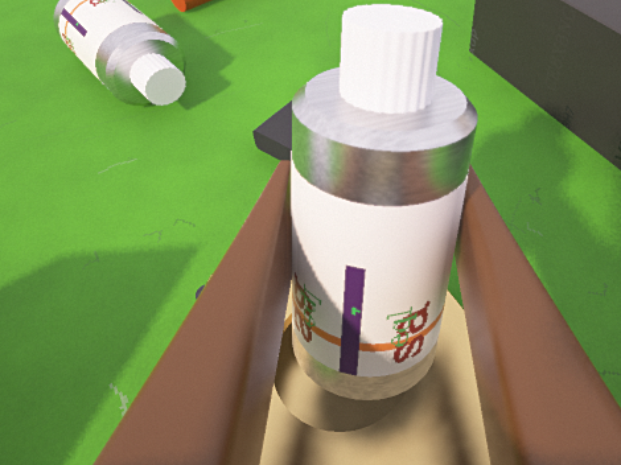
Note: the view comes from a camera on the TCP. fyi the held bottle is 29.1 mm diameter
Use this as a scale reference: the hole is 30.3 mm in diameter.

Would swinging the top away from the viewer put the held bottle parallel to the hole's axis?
no

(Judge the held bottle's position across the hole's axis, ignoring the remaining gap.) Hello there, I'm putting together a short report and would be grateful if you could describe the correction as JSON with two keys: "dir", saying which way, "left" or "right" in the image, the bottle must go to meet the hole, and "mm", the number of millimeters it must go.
{"dir": "left", "mm": 4}

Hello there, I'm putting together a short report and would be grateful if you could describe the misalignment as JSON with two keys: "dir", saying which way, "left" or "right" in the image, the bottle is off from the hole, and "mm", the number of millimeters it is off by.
{"dir": "right", "mm": 4}

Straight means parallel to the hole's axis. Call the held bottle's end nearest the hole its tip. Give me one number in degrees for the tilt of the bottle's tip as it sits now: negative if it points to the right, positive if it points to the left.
+7°
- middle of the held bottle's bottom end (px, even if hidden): [364, 340]
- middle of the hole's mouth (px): [343, 352]
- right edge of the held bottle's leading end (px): [424, 337]
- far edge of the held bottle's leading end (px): [357, 295]
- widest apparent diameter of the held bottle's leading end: 123 px
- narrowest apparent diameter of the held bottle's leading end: 101 px
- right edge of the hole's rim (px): [414, 343]
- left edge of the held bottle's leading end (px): [302, 343]
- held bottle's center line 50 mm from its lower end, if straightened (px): [352, 171]
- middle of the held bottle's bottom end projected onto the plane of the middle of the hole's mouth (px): [364, 352]
